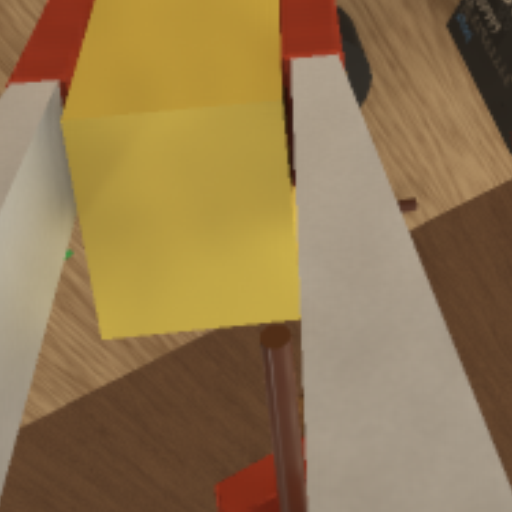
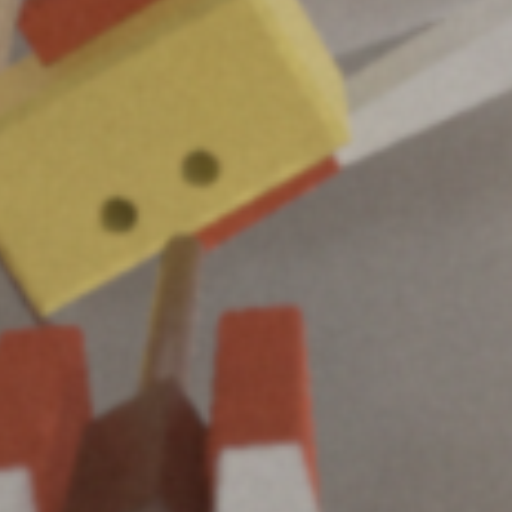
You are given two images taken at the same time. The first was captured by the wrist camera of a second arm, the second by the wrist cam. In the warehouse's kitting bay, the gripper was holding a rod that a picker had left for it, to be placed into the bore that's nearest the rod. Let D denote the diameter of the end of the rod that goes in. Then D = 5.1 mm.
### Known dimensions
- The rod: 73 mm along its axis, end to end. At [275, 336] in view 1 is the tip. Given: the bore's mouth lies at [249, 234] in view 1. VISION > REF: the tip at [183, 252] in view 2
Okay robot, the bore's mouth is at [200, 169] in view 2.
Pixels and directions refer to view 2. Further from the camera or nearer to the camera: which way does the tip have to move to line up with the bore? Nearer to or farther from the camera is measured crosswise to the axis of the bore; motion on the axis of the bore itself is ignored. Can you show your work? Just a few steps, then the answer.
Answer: View 2: tip at [183, 252], bore at [200, 169]
View 1: tip at [275, 336], bore at [249, 234]
Let g be the gap along the axis, d the offset away from view 2's camera, and s the offset to the right in view 2
s ≈ -0.6 mm
In view 2 it looks 10.2 mm out along the axis: 0.31 g + 0.95 d = 10.2
In view 1 it looks 16.0 mm out along the axis: 0.75 g - 0.37 d + 0.55 s = 16.0
Solving: g = 23.3 mm, d = 3.1 mm
Final answer: nearer
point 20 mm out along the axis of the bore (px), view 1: [260, 334]
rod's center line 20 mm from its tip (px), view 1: [285, 425]
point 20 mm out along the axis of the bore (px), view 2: [193, 219]
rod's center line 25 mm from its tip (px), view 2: [170, 335]
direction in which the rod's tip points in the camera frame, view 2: [-0.07, -0.27, 0.96]
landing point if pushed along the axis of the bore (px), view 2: [192, 191]
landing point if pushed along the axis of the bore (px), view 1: [262, 221]
